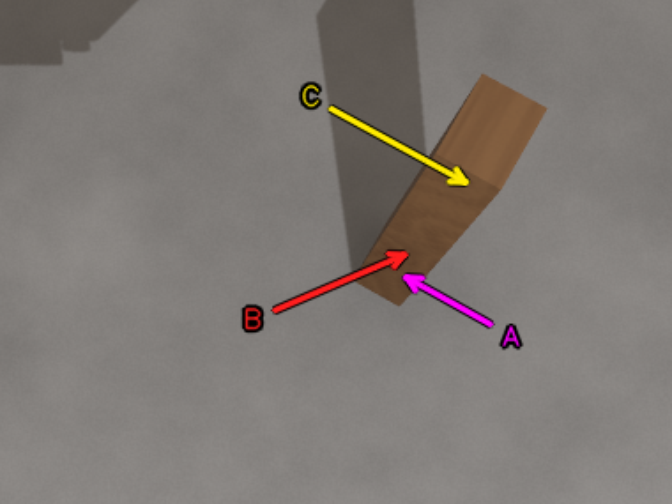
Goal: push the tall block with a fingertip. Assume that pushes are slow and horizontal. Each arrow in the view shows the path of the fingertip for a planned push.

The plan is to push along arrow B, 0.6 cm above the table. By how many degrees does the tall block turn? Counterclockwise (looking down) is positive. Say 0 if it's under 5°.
0
